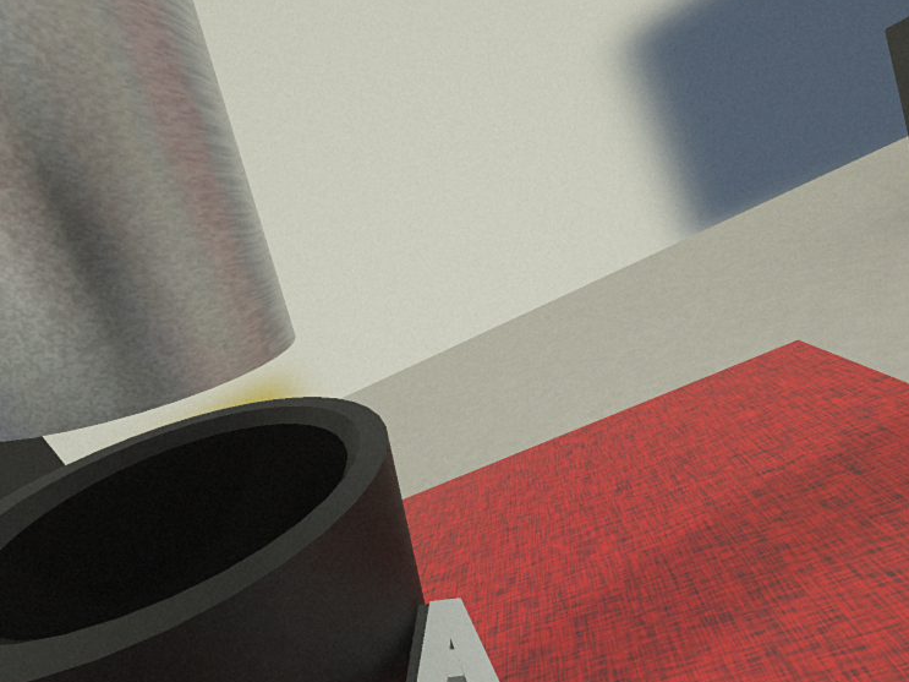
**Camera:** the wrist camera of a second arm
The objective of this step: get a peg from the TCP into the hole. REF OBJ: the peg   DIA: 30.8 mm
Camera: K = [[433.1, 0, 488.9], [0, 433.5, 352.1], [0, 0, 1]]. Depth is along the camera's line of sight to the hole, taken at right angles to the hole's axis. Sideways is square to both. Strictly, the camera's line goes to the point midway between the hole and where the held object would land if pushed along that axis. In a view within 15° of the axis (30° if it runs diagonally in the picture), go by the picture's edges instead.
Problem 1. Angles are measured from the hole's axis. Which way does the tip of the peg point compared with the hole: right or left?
Right

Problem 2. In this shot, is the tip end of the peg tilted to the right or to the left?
It's tilted to the right.

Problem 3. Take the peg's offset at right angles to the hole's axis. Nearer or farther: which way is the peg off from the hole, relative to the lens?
Farther

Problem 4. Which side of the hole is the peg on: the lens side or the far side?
the far side

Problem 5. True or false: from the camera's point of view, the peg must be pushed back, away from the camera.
False

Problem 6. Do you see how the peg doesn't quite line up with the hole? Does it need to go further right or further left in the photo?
It needs to go further left.

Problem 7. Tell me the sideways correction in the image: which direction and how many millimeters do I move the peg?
Left, 1.2 mm

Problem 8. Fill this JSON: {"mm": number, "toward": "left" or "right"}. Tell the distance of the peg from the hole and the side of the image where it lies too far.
{"mm": 1.2, "toward": "right"}
